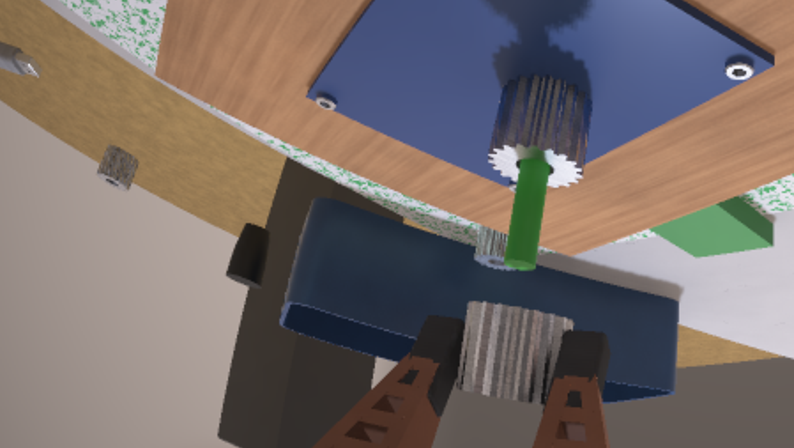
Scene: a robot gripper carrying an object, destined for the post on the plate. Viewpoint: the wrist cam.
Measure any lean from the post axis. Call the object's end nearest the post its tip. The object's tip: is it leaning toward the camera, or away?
toward
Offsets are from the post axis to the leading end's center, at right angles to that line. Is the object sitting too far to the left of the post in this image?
No
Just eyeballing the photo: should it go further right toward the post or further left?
It should go further left.
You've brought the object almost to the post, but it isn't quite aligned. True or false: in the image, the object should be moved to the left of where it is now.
True
